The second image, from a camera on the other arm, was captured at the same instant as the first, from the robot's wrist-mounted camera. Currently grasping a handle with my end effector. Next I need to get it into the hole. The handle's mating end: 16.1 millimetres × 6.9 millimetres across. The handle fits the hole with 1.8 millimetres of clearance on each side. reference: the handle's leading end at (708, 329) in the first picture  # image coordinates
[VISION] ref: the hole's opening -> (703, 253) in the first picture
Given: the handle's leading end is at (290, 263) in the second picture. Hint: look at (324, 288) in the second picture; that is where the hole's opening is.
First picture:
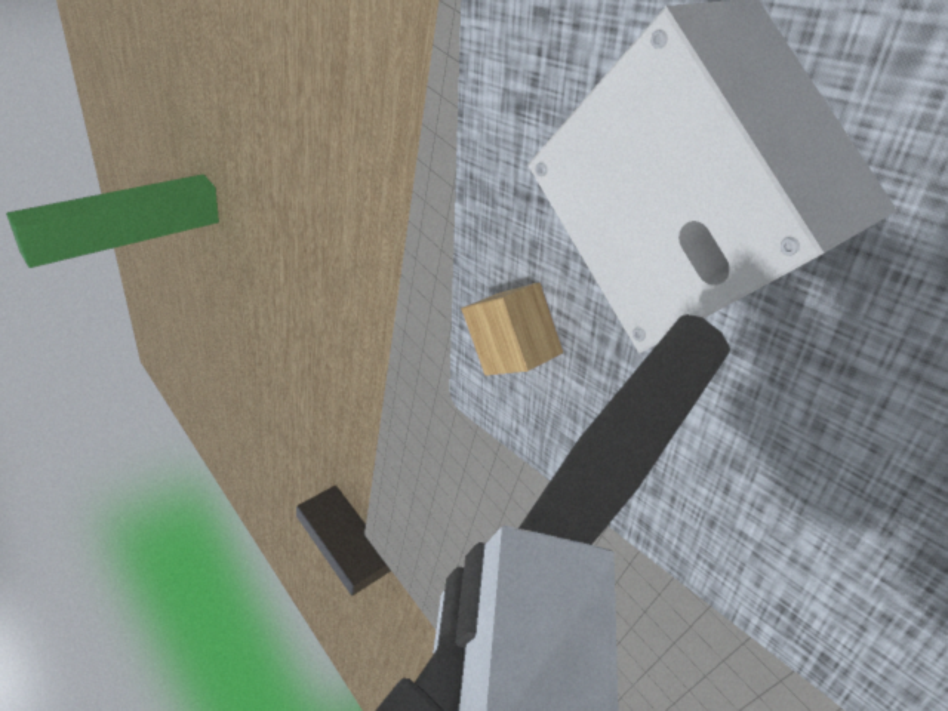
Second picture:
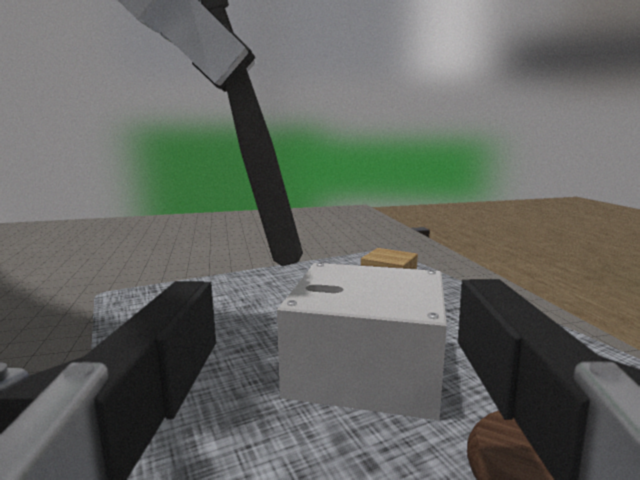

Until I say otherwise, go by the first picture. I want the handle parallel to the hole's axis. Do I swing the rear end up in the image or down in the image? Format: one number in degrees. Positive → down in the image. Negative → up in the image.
-12
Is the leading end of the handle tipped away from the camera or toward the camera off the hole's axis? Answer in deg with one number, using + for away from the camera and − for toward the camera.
6
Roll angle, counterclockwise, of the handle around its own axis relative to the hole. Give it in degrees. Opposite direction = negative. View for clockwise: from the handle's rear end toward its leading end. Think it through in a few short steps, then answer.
Across its leading end, its midline runs from (693, 318) to (722, 340)
Matched to the hole, that would run from (697, 315) to (719, 343)
So it's rolled about 16° counterclockwise
Answer: 16
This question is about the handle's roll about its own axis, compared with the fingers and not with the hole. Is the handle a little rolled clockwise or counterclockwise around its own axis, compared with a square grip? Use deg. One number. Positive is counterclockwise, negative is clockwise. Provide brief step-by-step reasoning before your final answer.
Across its leading end, its midline runs from (693, 318) to (722, 340)
Square in the fingers, that would run from (693, 318) to (722, 340)
So it's rolled about 0°
Answer: 0
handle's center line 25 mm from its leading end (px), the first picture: (672, 376)
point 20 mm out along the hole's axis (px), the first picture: (661, 273)
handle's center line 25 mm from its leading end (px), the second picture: (277, 218)
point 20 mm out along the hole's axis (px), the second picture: (324, 250)
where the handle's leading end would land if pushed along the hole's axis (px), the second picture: (290, 283)
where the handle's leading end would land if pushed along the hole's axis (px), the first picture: (729, 316)
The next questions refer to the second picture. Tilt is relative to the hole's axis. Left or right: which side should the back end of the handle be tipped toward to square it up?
Right
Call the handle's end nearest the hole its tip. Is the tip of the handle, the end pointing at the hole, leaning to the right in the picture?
Yes
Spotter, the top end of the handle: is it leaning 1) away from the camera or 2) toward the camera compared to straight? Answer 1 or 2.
2
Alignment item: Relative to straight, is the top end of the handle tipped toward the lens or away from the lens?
The top end is tipped 2° toward the lens.
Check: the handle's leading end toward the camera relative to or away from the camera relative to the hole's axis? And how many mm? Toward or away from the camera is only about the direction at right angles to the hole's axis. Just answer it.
8.4 mm away
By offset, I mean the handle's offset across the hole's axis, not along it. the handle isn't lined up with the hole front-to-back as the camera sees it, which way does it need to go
forward, toward the camera
